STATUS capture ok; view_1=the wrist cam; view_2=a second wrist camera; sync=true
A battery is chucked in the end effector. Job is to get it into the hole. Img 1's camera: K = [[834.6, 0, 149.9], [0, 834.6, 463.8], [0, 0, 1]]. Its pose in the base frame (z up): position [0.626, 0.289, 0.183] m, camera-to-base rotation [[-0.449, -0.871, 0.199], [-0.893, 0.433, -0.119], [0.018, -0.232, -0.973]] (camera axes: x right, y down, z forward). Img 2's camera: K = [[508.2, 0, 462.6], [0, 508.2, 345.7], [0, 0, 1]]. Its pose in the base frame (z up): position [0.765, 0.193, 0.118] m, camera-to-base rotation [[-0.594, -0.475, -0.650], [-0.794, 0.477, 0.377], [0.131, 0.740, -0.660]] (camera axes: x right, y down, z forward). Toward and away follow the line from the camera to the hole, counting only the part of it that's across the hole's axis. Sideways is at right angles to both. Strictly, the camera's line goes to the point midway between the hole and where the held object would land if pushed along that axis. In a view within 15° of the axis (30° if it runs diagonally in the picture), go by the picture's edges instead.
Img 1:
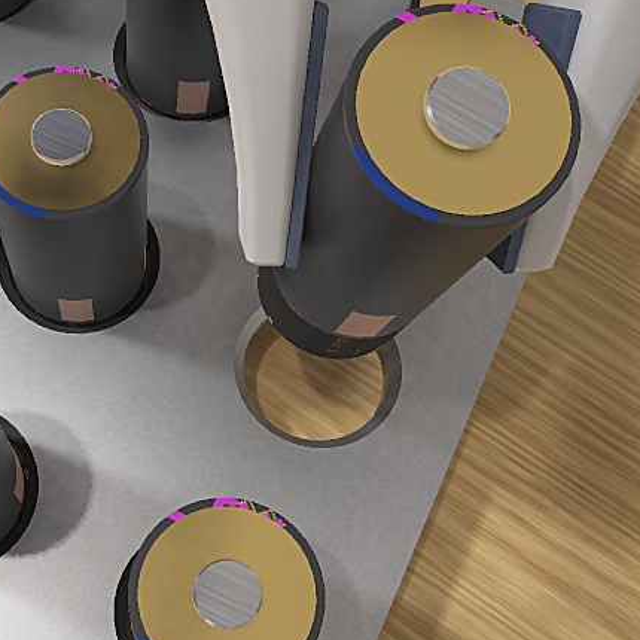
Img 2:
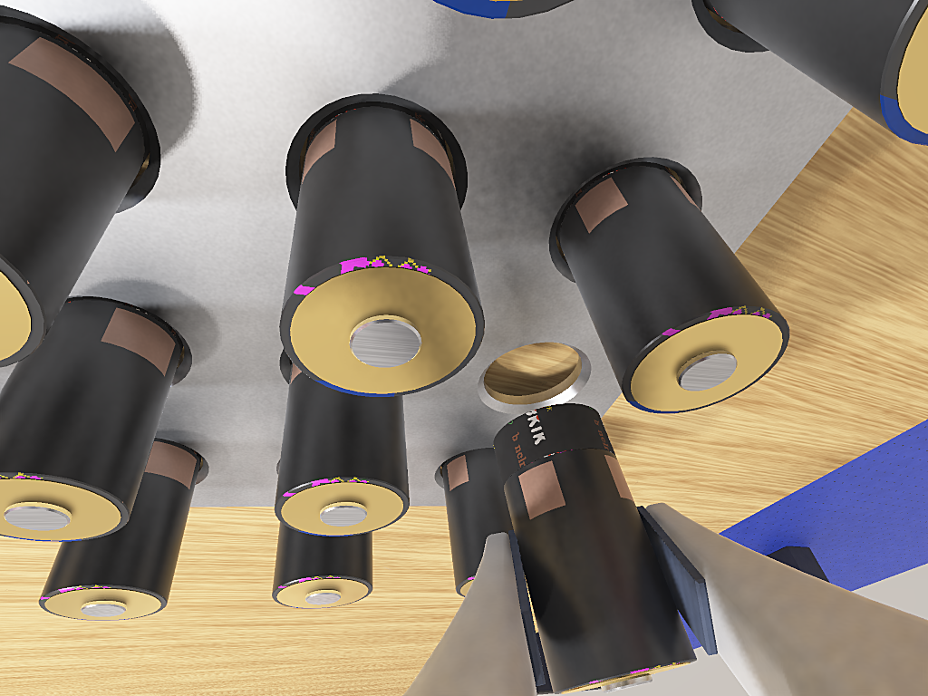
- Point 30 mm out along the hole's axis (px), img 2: (562, 481)
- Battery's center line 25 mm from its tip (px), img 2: (580, 537)
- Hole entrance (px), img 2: (534, 381)
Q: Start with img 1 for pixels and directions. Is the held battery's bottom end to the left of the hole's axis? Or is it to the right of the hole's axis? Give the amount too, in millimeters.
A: 4.6 mm left
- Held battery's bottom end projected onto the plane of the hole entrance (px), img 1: (309, 331)
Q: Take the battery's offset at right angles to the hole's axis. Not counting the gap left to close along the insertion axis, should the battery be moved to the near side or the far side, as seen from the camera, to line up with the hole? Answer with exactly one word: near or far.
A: near
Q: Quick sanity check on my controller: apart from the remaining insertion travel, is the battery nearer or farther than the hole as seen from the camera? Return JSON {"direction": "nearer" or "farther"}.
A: {"direction": "farther"}
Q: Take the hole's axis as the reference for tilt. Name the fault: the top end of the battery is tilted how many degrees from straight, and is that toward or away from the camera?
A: 3 degrees toward the camera
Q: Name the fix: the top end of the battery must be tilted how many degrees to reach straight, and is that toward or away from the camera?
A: 3 degrees away from the camera
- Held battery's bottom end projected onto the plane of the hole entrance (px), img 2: (528, 366)
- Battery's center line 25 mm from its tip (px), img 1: (385, 216)
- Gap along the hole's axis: 20.2 mm
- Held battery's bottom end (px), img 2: (546, 431)
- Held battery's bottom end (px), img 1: (334, 283)
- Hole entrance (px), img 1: (317, 366)
